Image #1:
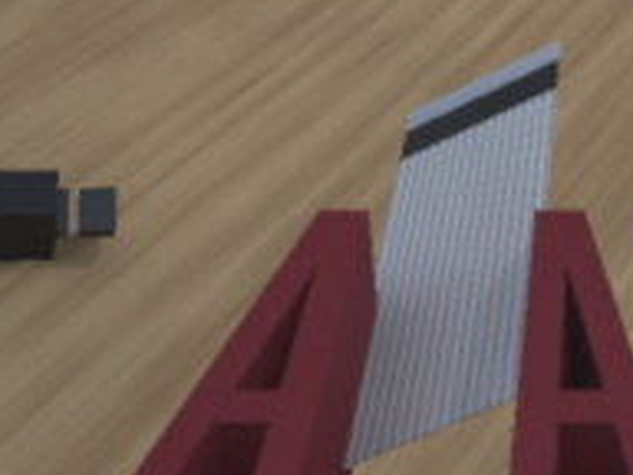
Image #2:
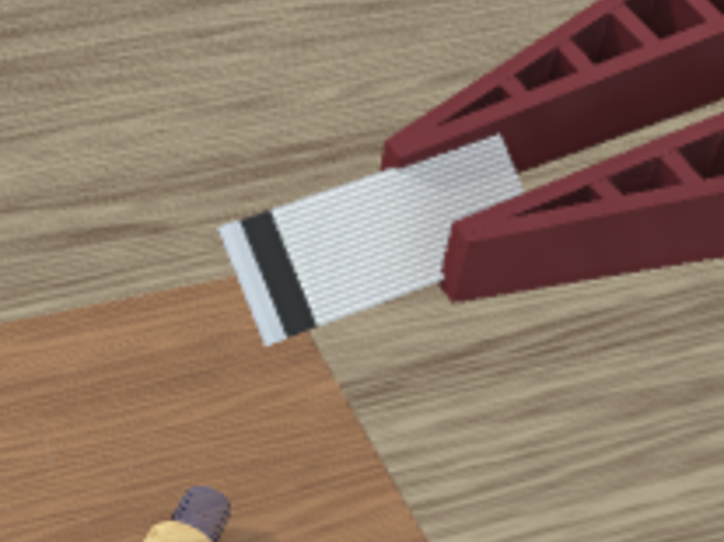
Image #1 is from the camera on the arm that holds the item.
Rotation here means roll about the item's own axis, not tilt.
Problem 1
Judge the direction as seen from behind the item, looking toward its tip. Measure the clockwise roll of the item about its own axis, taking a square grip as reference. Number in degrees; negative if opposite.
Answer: -29.5

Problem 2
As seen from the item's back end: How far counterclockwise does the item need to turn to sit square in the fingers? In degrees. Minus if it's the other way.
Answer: -29.5

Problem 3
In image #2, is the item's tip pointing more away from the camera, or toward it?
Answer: toward

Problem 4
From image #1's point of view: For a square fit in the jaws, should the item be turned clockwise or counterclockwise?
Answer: clockwise

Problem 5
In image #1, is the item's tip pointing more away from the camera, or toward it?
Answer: away

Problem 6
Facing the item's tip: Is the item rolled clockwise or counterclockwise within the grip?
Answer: clockwise
